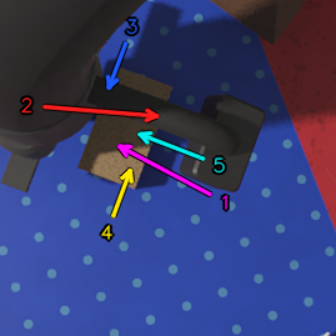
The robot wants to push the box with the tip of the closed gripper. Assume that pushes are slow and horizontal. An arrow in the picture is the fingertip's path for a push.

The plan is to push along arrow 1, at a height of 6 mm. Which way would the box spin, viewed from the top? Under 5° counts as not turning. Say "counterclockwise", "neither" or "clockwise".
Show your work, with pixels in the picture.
The push goes from (210, 194) to (119, 146).
In the picture, it goes mostly left.
The center of mass is at (125, 128).
The push's line passes below the center of mass.
Pushing left, below the center of mass, turns it clockwise.
Answer: clockwise
